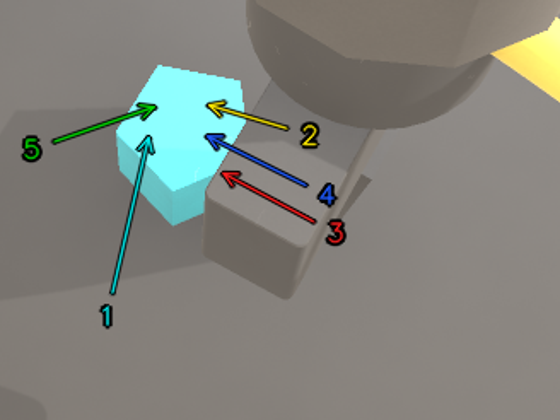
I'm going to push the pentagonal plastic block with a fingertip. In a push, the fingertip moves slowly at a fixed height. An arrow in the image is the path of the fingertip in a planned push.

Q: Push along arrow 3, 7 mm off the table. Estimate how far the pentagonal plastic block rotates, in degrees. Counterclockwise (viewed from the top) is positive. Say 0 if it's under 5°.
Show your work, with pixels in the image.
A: The push goes from [313, 221] to [223, 173].
In the image, it goes mostly left.
The center of mass is at [186, 144]. Projected to the push's height, it's at [186, 155].
The push's line passes through the center of mass.
Pushing left, through the center of mass, slides it with almost no turn.
Answer: 0
